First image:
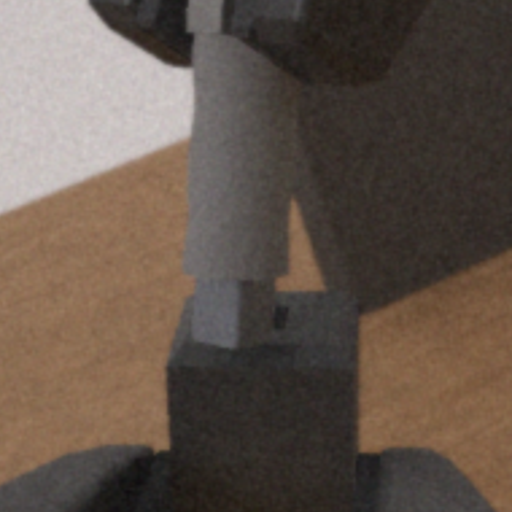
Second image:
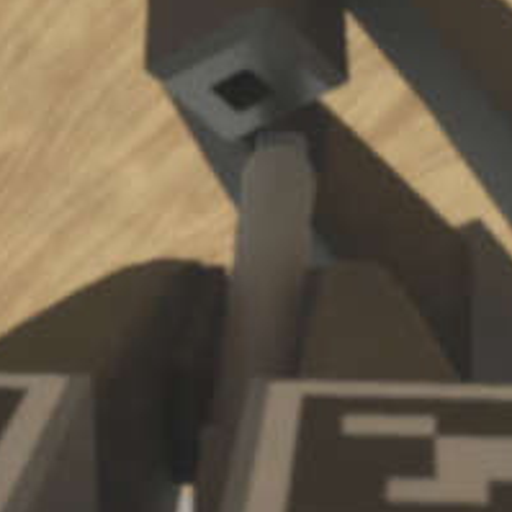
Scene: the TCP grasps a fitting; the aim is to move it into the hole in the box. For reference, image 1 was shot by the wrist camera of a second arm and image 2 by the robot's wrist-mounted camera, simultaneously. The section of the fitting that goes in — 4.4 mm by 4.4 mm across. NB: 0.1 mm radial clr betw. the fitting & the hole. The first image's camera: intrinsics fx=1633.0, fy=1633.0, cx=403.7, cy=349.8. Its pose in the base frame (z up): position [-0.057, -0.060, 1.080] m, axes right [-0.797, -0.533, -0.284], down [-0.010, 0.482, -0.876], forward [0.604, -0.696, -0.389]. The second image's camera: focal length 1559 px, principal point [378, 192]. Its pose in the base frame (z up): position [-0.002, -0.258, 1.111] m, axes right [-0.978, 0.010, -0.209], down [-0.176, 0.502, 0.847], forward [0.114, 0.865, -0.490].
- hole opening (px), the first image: [256, 317]
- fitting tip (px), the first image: [232, 341]
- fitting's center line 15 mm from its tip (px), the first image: [244, 130]
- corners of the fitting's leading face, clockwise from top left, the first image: [188, 339], [228, 332], [275, 342], [236, 350]
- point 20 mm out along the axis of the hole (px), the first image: [249, 59]
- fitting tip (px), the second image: [282, 150]
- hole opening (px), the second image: [242, 90]
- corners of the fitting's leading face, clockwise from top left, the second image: [257, 131], [305, 132], [306, 170], [259, 169]
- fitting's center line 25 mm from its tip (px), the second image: [261, 337]
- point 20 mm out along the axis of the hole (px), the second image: [243, 272]
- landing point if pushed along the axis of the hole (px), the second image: [282, 138]
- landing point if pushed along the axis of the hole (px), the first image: [233, 359]
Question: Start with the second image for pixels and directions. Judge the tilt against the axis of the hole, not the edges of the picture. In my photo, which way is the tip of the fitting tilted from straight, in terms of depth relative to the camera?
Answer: Away from the camera
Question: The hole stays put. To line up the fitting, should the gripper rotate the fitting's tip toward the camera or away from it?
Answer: Rotate the tip 13° toward the camera.
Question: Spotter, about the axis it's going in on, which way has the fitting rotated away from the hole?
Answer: Clockwise
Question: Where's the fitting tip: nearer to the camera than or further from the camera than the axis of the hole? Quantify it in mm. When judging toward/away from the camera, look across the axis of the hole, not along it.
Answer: further, 7 mm
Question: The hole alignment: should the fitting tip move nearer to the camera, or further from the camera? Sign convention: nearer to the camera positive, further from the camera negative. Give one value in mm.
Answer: 7
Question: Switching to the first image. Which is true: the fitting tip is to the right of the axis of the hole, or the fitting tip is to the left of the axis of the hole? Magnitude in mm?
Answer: left, 2 mm
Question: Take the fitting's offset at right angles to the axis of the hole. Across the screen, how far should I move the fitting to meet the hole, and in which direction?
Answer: 2 mm to the right
